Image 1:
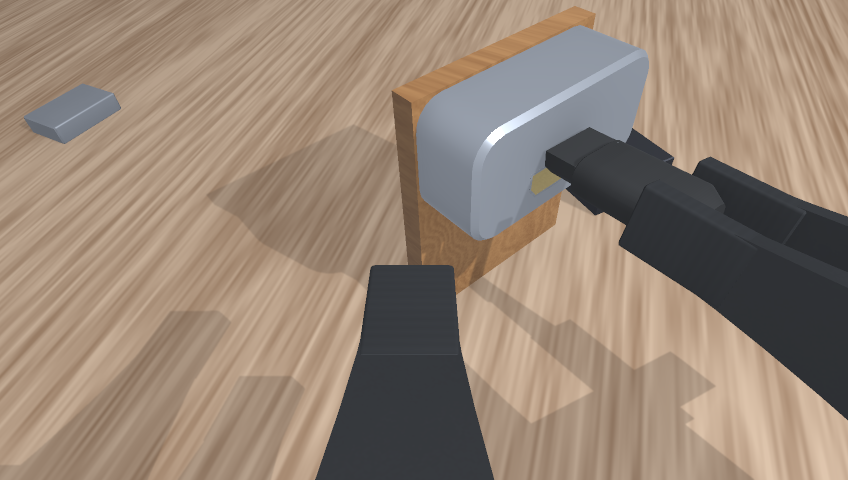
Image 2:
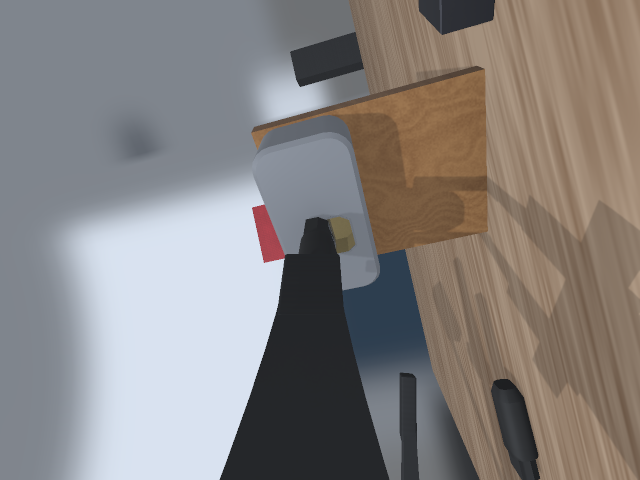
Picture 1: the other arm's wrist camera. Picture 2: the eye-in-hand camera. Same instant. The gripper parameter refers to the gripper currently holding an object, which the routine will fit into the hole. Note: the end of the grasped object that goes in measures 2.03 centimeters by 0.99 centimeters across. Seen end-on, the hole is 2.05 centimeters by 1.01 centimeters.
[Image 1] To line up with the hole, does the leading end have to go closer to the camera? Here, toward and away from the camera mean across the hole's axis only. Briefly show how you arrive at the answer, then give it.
Image 1: leading end at (566, 151), hole at (551, 174)
Image 2: leading end at (321, 234), hole at (342, 234)
Let g be the gap along the axis, d the offset away from image 1's camera, and s the offset downward in image 1
s ≈ -9.2 mm
In image 1 it looks -0.2 mm out along the axis: 0.89 g + 0.45 d + 0.01 s = -0.2
In image 2 it looks -1.2 mm out along the axis: 0.55 g - 0.69 d + 0.47 s = -1.2
Solving: g = 1.5 mm, d = -3.3 mm
Answer: No
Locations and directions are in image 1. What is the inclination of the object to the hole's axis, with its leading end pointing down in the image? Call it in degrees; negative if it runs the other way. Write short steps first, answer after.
Leading end at (566, 151)
20 mm back along its center line: (614, 176)
If it were straight, that would be at (616, 179)
The difference has a component of 1.1 px up in the image
At about 3.32 px/mm, that's 1.1 / 3.32 = 0.3 mm
Its tail end leans asin(0.3 / 20) = 1° that way, so its leading end points down in the image
Answer: +1
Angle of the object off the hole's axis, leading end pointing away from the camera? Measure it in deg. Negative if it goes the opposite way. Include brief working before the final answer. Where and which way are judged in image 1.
If it were straight, the object would be seen about 63° from end-on
It's seen about 58° from end-on
Its tail end leans 63 - 58 = 5° closer to the camera, so its leading end points farther from the camera
Answer: +5
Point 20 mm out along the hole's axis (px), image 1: (598, 203)
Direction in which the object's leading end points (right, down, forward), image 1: [-0.59, -0.51, 0.63]
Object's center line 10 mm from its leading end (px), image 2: (320, 247)
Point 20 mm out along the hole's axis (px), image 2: (344, 260)
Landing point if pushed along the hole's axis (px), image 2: (321, 232)
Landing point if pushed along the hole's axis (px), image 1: (562, 148)
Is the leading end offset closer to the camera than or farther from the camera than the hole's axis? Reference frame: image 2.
Closer
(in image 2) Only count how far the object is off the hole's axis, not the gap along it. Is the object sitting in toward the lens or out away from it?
in
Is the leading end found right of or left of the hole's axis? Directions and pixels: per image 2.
Left
